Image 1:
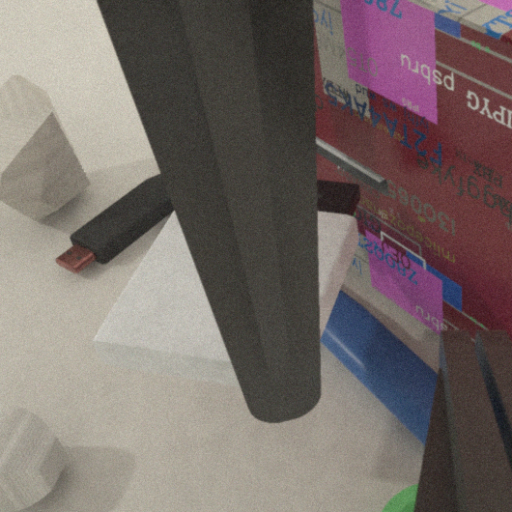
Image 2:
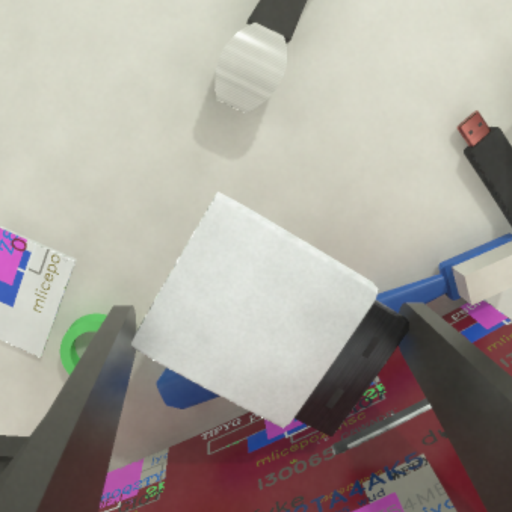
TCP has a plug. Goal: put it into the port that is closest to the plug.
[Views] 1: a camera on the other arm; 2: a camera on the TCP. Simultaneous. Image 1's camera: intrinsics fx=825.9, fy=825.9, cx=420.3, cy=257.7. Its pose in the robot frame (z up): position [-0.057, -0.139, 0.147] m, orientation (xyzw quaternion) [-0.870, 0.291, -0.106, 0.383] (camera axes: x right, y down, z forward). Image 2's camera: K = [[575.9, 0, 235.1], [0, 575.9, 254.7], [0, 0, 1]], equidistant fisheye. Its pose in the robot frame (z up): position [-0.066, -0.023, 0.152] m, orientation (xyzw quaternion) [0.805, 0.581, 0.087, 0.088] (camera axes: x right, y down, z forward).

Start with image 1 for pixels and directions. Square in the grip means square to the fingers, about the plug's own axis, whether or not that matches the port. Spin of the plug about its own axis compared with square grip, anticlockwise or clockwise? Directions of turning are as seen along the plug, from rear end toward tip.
clockwise
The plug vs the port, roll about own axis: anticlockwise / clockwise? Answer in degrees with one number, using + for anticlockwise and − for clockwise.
-1
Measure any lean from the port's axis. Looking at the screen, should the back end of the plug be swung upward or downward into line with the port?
upward
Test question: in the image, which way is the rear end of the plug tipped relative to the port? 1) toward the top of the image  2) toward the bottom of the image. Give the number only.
2
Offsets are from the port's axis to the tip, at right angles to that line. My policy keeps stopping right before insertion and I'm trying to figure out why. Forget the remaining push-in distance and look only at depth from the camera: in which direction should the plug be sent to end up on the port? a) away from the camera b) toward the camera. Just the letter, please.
a
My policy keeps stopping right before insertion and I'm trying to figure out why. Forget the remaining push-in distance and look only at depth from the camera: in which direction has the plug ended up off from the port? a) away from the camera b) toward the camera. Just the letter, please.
b
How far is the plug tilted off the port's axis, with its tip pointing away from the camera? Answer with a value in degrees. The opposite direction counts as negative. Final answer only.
24
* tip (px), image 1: (288, 182)
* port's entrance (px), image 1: (338, 158)
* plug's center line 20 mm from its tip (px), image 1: (255, 248)
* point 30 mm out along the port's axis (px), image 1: (227, 223)
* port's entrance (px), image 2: (394, 420)
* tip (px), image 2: (370, 379)
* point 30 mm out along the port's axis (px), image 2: (346, 316)
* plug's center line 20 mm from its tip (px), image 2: (294, 338)
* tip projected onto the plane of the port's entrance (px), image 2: (392, 428)
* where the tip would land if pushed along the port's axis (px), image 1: (341, 152)
